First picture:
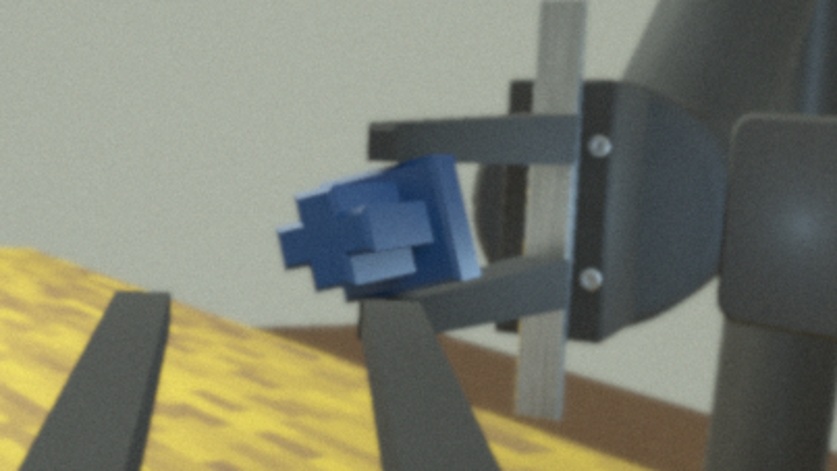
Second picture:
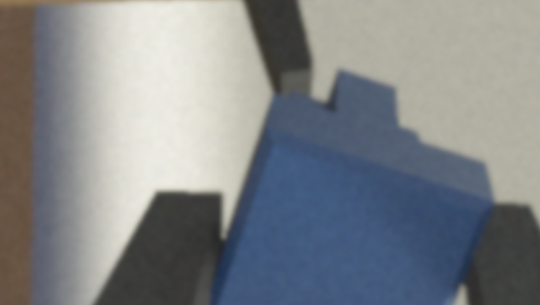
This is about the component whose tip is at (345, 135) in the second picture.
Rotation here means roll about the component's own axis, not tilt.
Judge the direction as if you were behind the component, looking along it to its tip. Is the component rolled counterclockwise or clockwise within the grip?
clockwise

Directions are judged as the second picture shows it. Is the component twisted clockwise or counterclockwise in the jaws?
clockwise

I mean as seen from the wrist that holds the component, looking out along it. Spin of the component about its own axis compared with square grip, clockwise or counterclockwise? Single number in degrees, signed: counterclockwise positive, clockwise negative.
-17

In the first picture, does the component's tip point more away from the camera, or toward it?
toward

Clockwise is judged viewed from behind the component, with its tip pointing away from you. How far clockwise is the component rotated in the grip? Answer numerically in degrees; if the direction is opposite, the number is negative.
17
